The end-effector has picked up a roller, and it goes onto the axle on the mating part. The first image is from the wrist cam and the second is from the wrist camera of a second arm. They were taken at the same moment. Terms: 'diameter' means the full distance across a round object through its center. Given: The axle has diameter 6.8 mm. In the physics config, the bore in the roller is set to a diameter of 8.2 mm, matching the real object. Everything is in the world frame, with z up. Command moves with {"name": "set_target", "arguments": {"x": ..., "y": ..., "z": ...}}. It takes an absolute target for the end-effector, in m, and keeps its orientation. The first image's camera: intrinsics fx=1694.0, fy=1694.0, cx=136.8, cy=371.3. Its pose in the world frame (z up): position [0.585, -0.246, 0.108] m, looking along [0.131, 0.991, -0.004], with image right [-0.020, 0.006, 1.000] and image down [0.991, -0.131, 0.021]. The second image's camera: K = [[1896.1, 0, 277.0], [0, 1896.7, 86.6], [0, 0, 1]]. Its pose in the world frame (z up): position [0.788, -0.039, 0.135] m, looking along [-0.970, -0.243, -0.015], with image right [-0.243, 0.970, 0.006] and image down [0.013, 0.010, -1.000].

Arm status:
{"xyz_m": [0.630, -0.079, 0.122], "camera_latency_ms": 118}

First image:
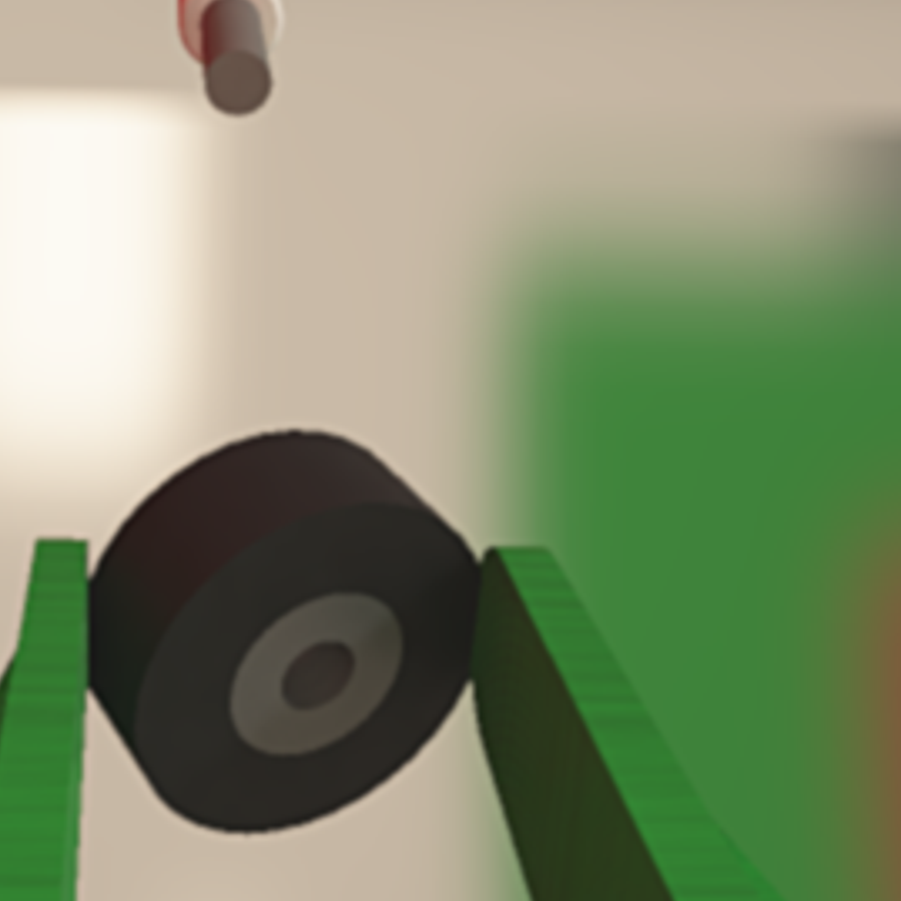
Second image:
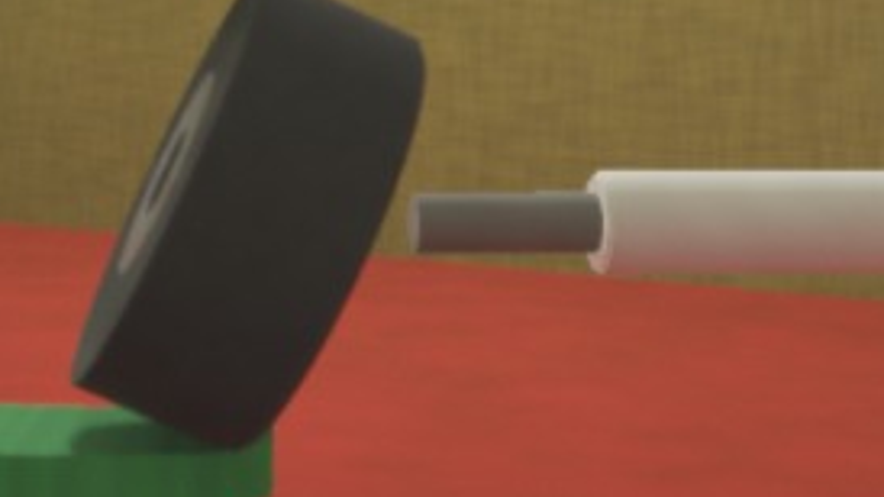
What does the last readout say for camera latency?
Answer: 118 ms
